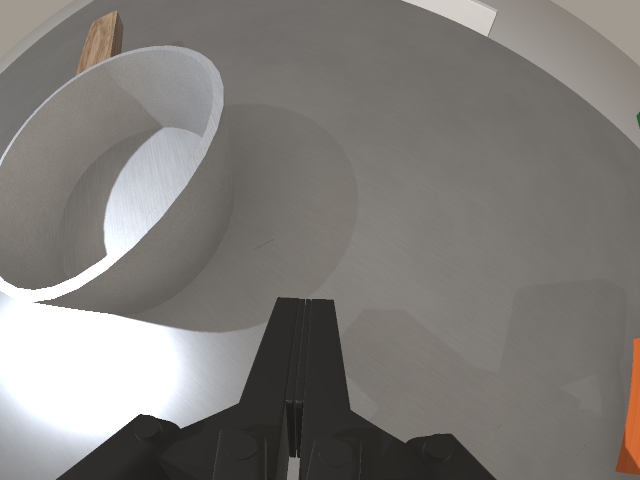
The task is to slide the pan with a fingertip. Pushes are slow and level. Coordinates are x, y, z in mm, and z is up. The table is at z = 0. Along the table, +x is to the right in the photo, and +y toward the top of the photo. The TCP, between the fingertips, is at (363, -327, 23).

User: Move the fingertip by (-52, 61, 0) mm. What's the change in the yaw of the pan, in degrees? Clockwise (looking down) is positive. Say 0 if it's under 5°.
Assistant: -16
